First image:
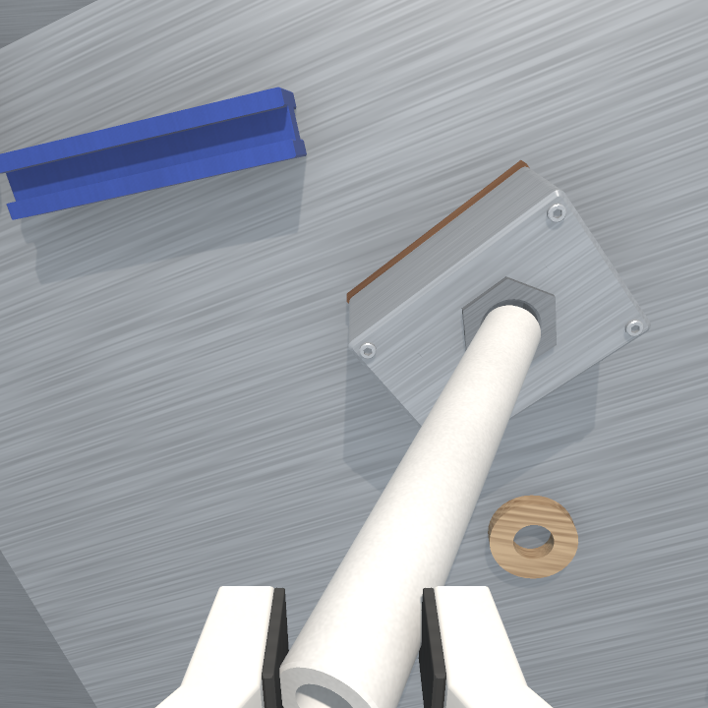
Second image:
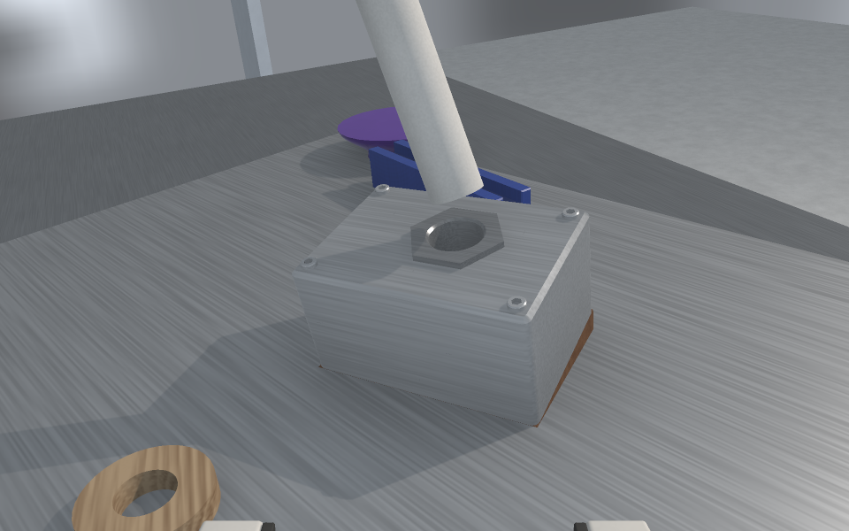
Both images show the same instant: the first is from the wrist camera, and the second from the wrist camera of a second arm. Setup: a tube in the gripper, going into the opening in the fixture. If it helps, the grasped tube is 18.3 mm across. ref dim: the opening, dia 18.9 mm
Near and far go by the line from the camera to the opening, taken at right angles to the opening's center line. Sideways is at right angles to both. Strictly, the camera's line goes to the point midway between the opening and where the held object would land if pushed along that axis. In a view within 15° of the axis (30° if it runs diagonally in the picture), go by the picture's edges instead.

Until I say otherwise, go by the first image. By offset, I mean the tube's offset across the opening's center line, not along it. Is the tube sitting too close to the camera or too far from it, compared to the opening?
Too close

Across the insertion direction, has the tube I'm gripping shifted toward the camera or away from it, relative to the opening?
It has shifted toward the camera.

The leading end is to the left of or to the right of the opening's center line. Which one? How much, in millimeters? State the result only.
Left, 0.5 mm

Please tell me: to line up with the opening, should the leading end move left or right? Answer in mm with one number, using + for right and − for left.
0.5
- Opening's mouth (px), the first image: (510, 328)
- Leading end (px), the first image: (510, 332)
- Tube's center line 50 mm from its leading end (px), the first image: (470, 415)
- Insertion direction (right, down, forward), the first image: [0.00, -0.43, 0.90]
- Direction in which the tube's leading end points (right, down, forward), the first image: [0.40, -0.45, 0.80]
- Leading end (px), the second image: (457, 194)
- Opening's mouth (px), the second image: (455, 233)
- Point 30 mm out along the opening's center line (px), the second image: (443, 153)
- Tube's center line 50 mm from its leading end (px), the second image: (403, 46)
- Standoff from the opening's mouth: 12.4 mm
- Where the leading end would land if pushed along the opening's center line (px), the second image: (461, 226)
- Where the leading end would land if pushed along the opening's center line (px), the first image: (502, 317)

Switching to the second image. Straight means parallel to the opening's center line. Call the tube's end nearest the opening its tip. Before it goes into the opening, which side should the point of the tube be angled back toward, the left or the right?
It should be angled back toward the left.

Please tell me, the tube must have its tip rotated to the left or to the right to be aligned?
To the left.

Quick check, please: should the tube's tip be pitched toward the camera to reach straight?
No
